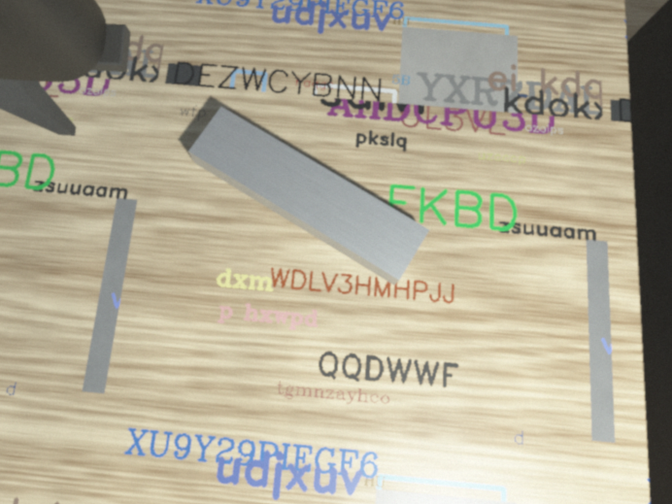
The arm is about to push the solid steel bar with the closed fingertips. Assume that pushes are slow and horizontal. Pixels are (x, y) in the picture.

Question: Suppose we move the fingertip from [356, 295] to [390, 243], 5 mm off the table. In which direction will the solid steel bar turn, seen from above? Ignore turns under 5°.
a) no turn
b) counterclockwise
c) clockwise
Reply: b
